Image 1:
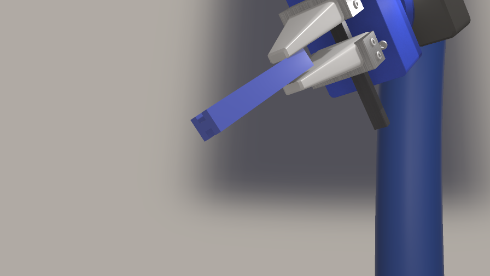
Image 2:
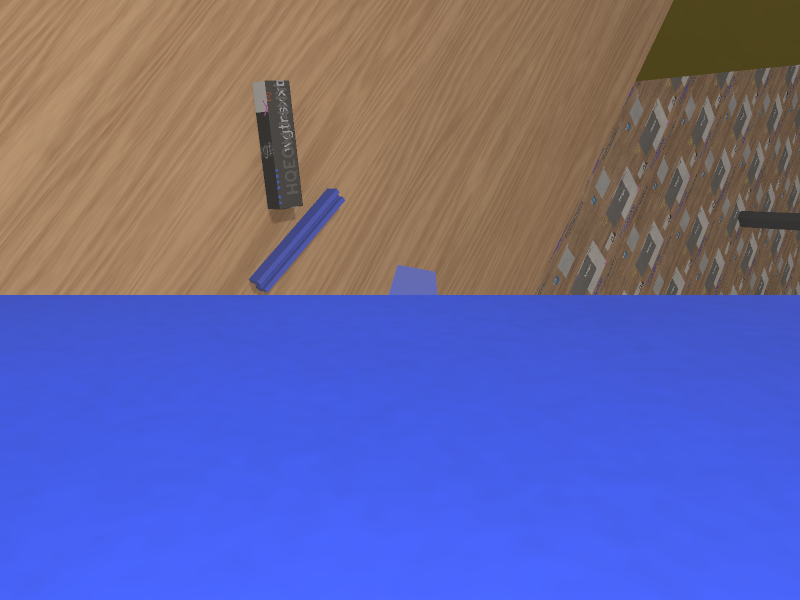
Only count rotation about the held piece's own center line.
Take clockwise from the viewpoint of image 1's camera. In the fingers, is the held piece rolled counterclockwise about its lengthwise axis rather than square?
yes
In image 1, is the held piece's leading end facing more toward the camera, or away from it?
toward
